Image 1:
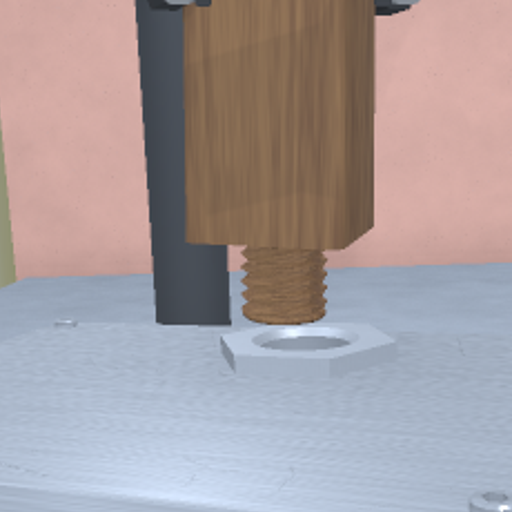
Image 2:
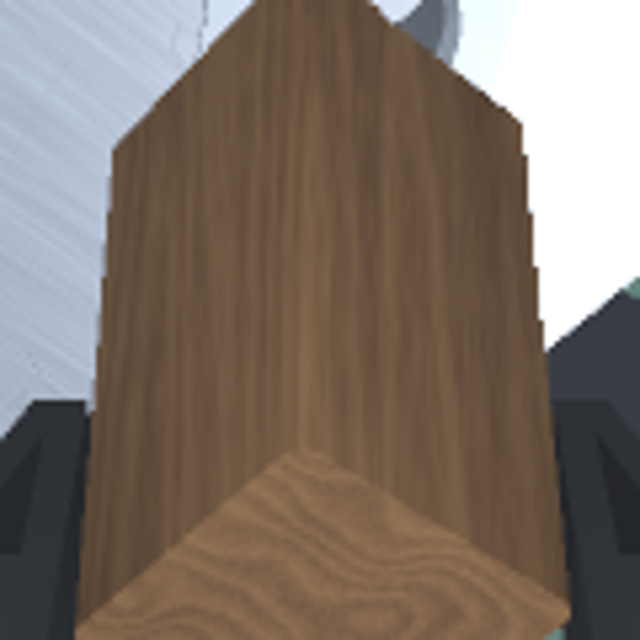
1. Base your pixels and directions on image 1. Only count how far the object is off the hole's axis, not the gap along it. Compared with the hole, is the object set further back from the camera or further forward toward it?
Further forward

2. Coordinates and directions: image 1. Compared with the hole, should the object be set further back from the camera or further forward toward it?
Further back

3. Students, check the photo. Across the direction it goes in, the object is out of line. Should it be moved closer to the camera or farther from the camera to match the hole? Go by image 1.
Farther

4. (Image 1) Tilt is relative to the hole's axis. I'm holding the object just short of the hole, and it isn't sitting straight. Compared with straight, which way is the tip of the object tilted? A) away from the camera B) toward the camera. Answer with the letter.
A

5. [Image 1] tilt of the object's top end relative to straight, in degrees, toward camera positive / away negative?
+4°

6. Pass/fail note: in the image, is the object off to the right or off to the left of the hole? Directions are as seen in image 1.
Off to the left

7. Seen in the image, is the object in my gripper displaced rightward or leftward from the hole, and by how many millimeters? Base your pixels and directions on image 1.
Leftward, 4 mm

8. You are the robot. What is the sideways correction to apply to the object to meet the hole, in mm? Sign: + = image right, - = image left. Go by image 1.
+4 mm

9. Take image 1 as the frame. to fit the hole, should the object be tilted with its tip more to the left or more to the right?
right

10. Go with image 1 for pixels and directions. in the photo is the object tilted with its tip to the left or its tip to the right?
left
